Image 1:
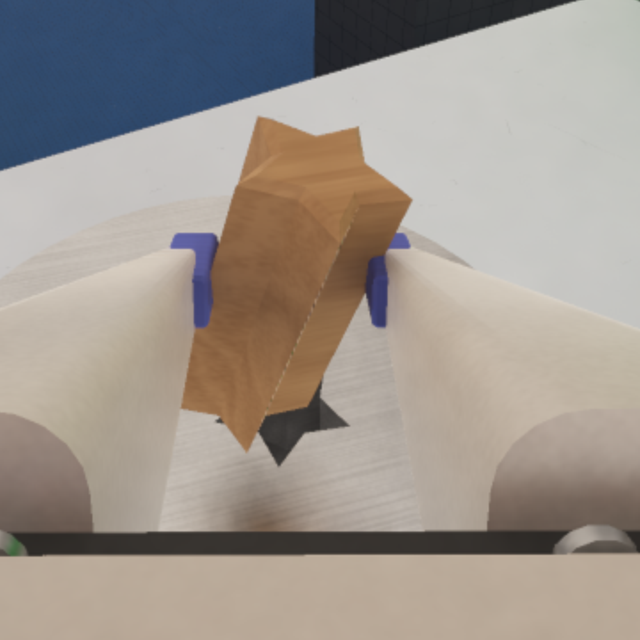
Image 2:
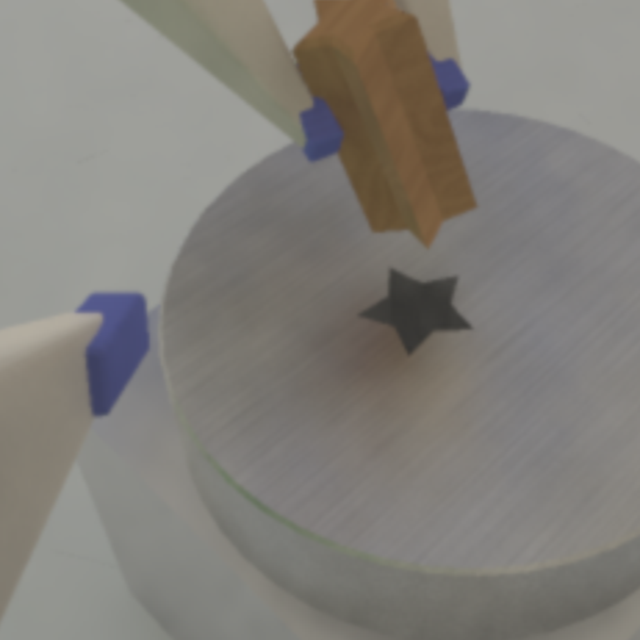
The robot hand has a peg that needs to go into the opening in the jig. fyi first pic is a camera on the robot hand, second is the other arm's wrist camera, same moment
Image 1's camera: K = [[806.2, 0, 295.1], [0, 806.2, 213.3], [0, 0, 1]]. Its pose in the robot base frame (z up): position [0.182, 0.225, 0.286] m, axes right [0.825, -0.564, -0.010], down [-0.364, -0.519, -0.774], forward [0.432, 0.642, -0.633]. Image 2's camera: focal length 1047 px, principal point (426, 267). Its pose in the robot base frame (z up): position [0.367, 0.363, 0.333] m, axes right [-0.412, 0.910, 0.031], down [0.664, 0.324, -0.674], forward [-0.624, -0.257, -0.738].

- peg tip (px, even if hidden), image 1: (237, 391)
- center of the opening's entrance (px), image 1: (283, 406)
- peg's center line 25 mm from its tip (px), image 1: (272, 299)
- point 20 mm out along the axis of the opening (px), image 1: (280, 334)
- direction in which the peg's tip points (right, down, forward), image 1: [-0.25, 0.68, 0.68]
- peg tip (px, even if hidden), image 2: (424, 211)
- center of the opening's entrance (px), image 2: (417, 307)
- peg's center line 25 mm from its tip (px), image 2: (392, 126)
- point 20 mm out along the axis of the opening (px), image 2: (420, 243)
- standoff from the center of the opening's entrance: 17 mm
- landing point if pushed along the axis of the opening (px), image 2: (422, 266)
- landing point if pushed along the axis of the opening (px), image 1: (242, 451)
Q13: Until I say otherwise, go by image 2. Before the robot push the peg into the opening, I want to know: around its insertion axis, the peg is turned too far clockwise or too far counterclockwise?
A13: Too far counterclockwise
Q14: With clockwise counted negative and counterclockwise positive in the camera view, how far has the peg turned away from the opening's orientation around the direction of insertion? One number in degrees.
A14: +12°
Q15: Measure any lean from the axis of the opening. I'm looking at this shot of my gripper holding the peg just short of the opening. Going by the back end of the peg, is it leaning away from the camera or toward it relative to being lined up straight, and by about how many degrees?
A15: Toward the camera, 4°
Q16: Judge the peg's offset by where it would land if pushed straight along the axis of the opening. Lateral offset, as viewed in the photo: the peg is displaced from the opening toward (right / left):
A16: Right
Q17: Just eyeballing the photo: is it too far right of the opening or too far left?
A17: It's too far right.
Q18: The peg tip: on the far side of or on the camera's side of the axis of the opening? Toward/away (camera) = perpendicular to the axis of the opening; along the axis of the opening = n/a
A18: far side
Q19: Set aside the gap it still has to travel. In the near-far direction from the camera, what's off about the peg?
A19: It's too far from the camera.
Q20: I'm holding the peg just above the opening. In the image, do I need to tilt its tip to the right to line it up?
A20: No
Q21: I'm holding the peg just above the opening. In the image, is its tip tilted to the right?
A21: Yes
